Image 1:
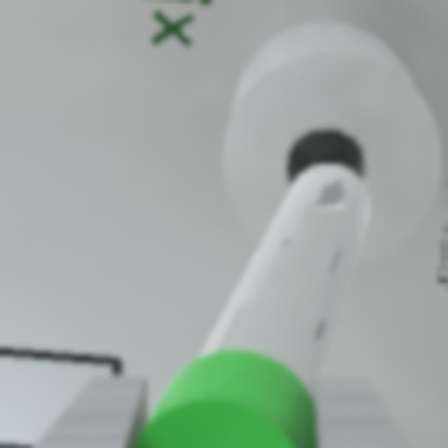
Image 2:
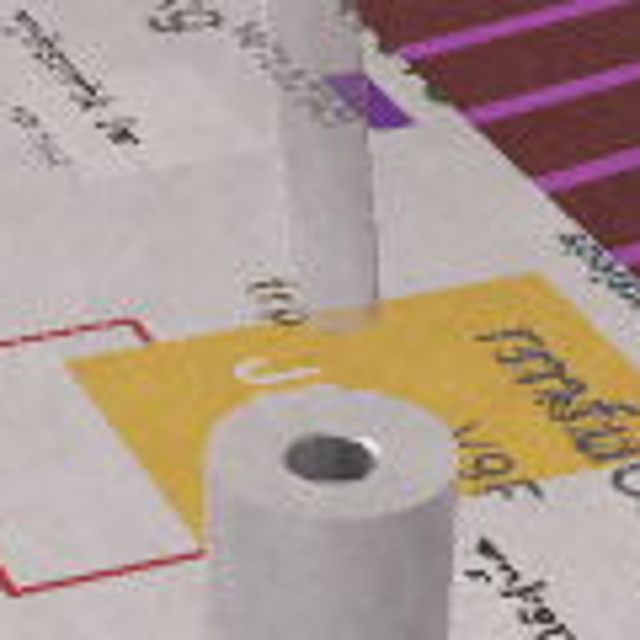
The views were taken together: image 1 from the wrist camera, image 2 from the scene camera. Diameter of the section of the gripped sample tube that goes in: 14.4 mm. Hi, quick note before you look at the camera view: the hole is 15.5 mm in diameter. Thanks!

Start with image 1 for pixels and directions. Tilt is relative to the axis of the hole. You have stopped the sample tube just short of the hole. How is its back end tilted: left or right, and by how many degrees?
Left, 7°

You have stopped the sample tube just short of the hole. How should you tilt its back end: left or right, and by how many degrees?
Right, 7°

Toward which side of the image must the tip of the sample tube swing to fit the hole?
Left
